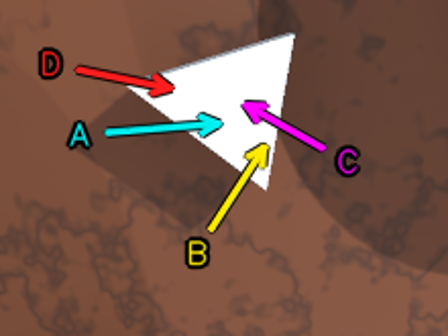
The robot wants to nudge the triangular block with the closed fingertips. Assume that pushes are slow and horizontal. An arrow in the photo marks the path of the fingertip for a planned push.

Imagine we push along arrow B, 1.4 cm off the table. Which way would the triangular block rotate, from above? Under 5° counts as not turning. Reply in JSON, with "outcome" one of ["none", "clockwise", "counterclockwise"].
{"outcome": "counterclockwise"}
